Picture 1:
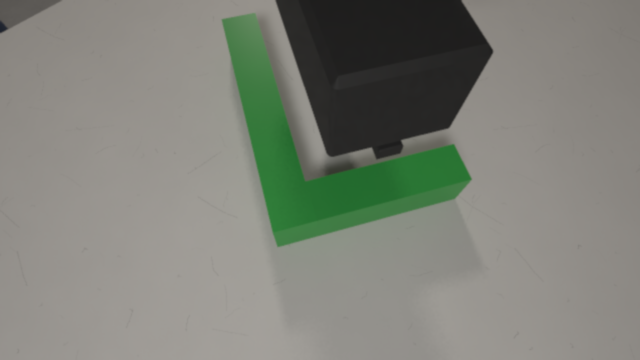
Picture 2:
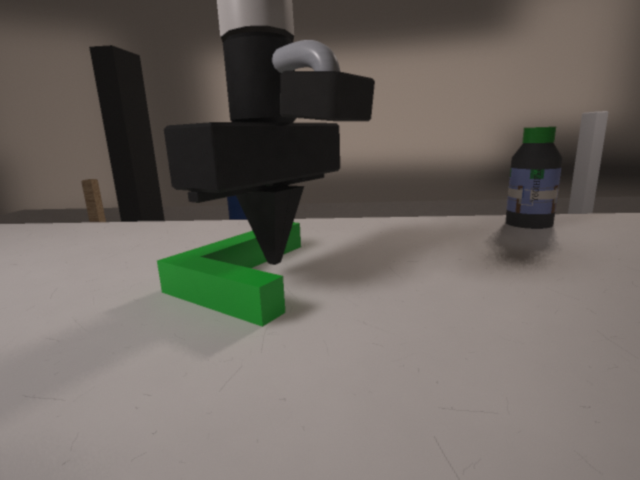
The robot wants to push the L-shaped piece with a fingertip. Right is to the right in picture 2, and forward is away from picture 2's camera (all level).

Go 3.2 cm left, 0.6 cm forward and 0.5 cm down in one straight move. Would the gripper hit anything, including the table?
Yes.
